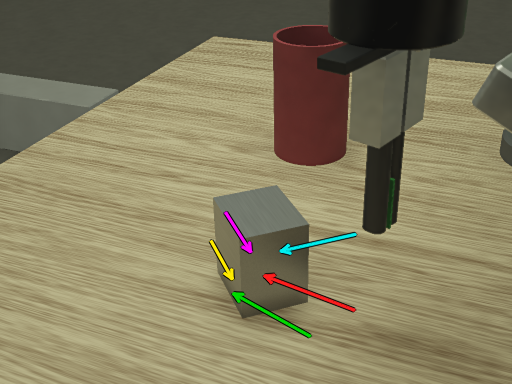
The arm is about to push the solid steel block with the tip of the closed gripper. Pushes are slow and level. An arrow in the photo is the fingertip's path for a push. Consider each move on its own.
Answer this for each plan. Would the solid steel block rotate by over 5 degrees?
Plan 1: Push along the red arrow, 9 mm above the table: Yes
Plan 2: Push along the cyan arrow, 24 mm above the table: No
